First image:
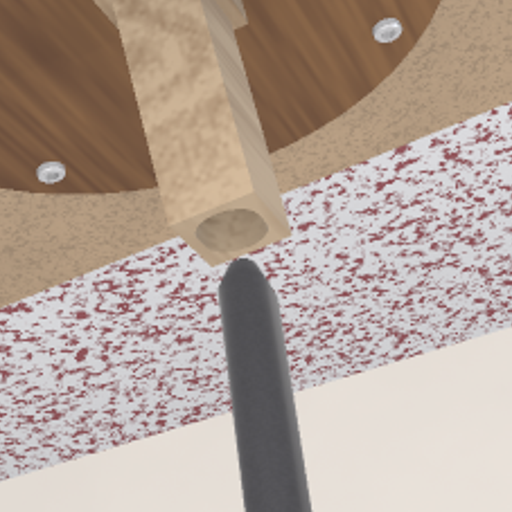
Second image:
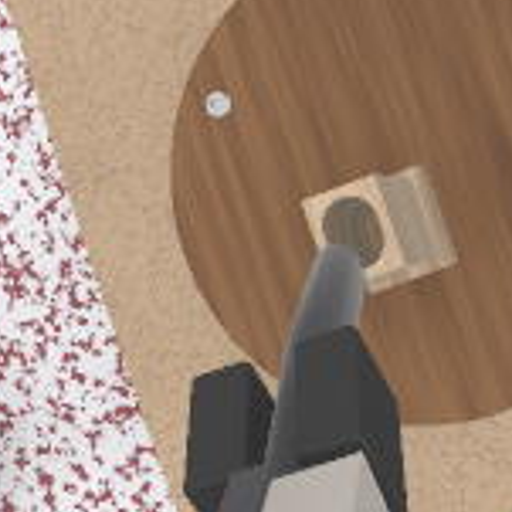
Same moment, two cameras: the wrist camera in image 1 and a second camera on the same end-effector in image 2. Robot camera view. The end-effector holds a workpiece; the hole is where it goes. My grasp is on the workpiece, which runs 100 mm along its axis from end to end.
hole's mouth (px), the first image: x=232, y=231
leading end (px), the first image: x=244, y=272
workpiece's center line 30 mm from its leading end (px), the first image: x=271, y=464
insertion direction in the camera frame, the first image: [-0.26, -0.89, 0.37]
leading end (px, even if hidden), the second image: x=342, y=264
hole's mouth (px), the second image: x=353, y=233
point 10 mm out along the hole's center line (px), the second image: x=339, y=234
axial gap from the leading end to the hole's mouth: 8.6 mm
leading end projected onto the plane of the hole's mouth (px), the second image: x=354, y=262
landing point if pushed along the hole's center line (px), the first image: x=229, y=214

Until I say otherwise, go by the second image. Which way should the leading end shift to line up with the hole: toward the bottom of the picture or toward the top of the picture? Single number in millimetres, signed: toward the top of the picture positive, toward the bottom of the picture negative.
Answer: 4.4

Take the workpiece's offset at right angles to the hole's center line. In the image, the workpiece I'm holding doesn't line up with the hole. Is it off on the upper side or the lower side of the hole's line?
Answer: lower

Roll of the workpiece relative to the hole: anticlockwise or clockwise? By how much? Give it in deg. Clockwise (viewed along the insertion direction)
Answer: 0 deg

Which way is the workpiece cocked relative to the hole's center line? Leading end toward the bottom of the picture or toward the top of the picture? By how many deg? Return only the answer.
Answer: up, 16 deg

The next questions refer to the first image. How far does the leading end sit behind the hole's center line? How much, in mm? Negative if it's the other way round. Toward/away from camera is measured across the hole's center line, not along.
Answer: -4.4

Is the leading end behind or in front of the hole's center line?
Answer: in front

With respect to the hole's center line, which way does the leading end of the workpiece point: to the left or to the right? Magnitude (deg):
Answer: right, 5 deg

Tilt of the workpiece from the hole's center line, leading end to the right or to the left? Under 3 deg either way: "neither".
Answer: right
